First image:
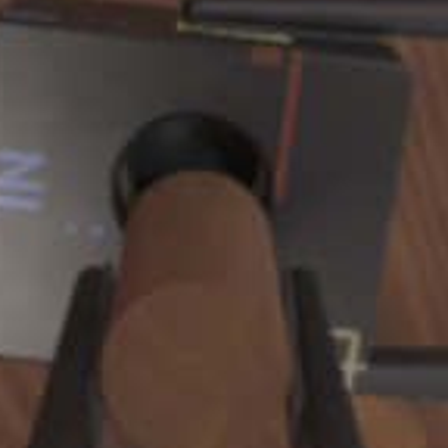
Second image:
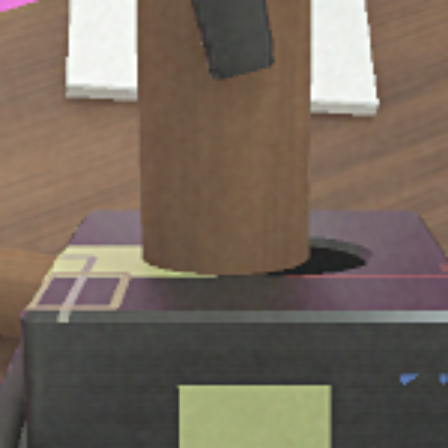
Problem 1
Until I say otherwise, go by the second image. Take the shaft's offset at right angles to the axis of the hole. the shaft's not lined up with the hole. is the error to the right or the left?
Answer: to the left

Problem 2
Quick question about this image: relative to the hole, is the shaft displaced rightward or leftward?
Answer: It's displaced leftward.

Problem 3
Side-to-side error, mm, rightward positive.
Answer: -6 mm

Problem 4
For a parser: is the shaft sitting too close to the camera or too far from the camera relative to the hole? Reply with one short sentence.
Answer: It is too close to the camera.
